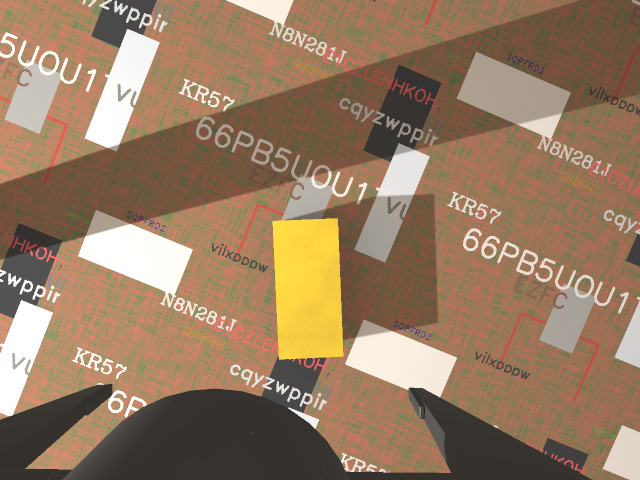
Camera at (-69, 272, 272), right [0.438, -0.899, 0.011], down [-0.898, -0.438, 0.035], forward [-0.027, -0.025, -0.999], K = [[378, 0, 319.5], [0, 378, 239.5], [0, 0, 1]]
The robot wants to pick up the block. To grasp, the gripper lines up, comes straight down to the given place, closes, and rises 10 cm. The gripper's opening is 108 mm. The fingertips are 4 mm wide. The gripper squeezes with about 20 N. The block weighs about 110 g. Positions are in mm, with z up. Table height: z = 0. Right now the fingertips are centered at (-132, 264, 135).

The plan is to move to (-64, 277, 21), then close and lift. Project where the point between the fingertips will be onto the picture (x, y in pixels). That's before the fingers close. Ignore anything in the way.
(312, 217)

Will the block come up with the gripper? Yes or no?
No

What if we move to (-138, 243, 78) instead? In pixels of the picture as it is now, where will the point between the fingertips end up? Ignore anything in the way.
(308, 370)
